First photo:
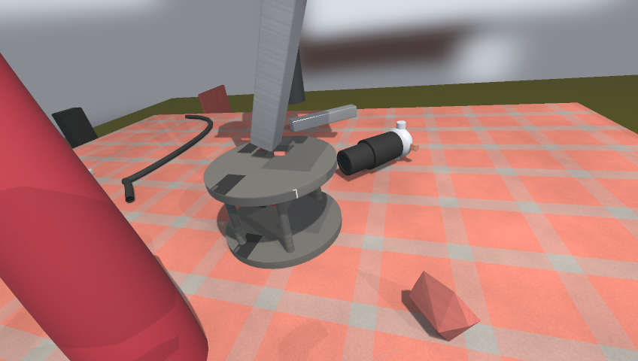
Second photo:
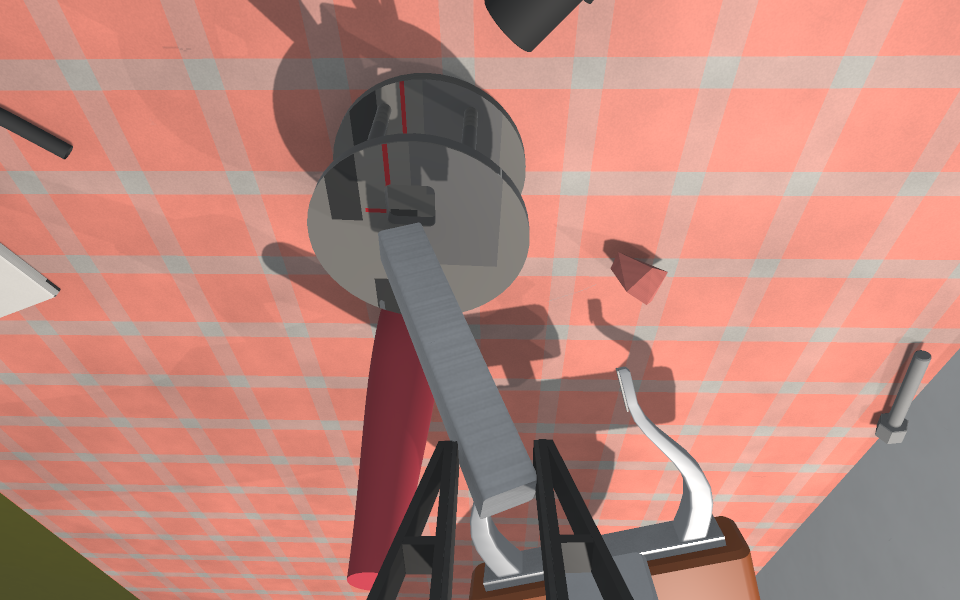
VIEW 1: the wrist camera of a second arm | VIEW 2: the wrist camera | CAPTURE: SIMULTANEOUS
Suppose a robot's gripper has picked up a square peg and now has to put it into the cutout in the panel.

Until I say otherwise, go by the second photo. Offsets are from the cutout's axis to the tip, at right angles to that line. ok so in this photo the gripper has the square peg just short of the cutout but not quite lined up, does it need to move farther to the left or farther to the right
farther to the right

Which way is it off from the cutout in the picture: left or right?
Left

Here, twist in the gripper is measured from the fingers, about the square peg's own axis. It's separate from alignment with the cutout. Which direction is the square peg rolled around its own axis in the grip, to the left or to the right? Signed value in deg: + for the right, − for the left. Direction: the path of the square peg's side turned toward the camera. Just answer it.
+6

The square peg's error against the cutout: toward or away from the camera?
Away

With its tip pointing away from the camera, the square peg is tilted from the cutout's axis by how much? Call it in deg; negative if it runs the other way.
-2

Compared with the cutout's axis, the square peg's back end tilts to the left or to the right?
Right

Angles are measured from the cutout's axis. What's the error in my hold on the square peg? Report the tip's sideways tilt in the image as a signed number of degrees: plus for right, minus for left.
-24°
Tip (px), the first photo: x=266, y=141
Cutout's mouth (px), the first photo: x=278, y=149
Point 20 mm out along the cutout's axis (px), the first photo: x=272, y=118
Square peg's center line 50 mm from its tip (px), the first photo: x=277, y=54
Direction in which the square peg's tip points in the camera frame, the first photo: [-0.24, 0.69, 0.68]
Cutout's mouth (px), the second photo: x=410, y=206
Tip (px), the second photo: x=400, y=242
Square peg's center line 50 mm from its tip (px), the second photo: x=453, y=367
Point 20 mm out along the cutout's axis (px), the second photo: x=403, y=245
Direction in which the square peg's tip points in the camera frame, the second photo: [-0.37, -0.74, 0.56]
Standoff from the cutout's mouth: 8.9 mm
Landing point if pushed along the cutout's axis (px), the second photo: x=404, y=225
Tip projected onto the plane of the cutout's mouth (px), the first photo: x=269, y=155

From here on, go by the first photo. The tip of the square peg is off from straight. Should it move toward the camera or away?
toward

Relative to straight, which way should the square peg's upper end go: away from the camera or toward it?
Its upper end should go away from the camera.
